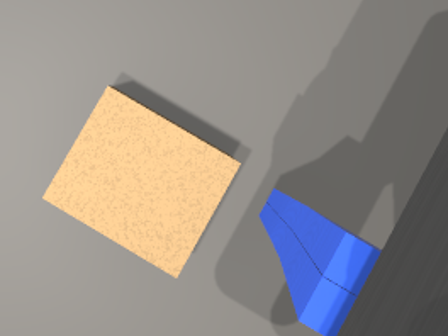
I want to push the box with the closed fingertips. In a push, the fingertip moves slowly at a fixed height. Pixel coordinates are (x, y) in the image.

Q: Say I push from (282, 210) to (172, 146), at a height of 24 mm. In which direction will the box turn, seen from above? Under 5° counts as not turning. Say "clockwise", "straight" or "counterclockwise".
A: counterclockwise
